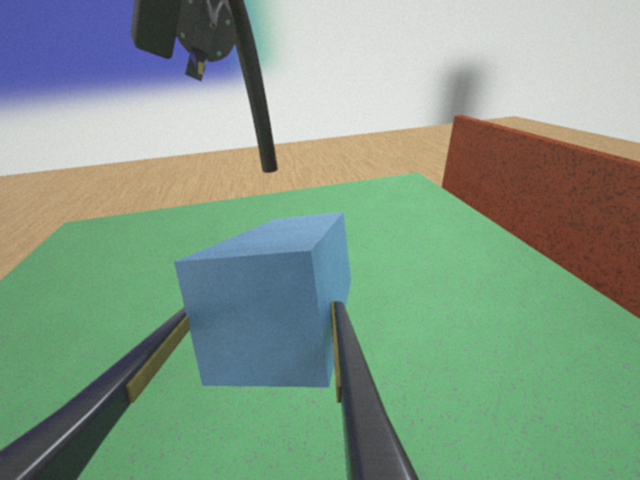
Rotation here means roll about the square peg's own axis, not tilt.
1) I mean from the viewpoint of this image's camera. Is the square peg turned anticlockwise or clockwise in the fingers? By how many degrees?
7° anticlockwise
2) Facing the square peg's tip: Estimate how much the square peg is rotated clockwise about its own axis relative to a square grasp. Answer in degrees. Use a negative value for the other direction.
+7
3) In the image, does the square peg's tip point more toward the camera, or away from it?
Away
